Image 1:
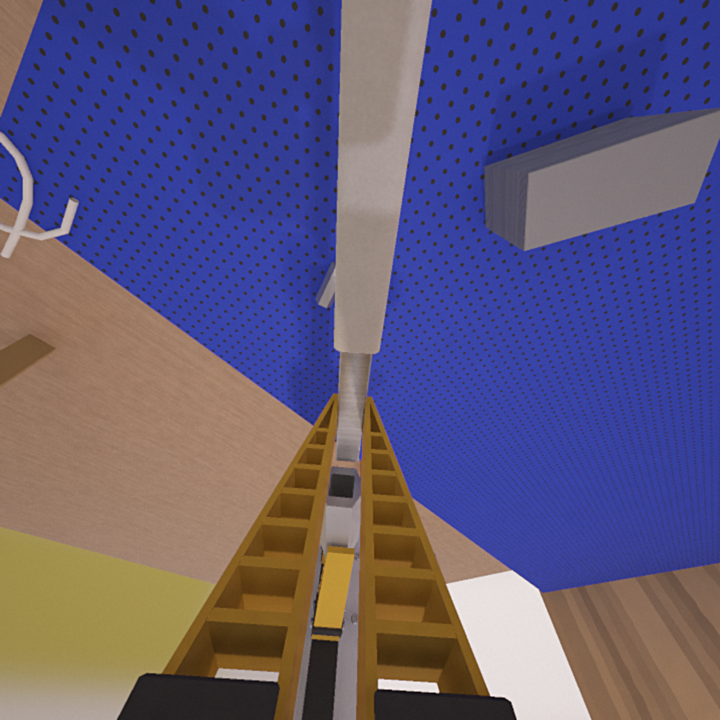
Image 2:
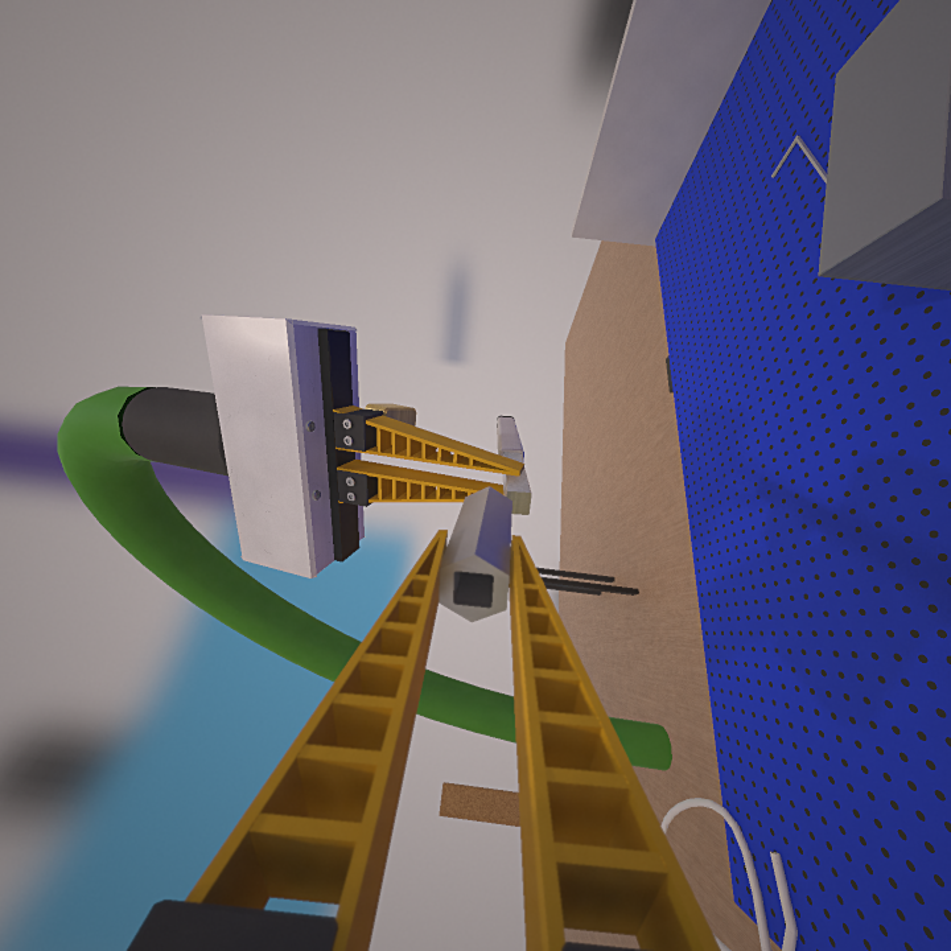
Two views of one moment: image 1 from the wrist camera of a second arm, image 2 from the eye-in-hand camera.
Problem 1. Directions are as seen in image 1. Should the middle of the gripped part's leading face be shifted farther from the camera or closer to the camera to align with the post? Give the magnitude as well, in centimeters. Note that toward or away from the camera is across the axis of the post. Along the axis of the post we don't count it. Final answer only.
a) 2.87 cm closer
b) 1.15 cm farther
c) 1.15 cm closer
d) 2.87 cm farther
b

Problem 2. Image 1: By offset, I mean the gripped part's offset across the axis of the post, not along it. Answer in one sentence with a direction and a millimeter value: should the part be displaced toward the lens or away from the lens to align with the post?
It should be displaced 11.5 mm away from the lens.
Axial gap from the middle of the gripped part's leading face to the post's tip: 0.69 cm
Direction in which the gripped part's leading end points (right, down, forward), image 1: [0.08, -0.82, -0.56]
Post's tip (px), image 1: [347, 451]
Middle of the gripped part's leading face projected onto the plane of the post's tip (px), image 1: [342, 476]
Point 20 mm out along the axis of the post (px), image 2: [522, 527]
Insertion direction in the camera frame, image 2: [0.05, -0.33, 0.94]
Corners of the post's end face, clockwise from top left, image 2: [507, 490], [532, 492], [529, 515], [504, 513]
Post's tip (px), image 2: [518, 503]
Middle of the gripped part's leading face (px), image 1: [341, 485]
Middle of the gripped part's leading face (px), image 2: [488, 511]

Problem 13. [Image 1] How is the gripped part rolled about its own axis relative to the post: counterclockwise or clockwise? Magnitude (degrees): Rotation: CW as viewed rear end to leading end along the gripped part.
Counterclockwise, 1°
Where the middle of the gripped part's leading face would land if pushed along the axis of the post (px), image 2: [488, 503]

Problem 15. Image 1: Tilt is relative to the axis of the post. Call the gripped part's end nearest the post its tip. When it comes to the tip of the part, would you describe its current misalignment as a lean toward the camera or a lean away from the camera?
Away
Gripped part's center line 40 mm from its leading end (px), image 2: [476, 572]

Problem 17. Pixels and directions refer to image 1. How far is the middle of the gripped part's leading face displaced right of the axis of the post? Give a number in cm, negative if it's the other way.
-0.13

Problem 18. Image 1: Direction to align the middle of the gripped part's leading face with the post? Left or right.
Right
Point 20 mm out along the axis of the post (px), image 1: [345, 476]

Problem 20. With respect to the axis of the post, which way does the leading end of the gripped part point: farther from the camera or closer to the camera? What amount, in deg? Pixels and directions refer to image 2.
Farther, 1°

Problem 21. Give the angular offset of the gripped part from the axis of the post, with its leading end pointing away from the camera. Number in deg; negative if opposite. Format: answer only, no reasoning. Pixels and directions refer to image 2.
1
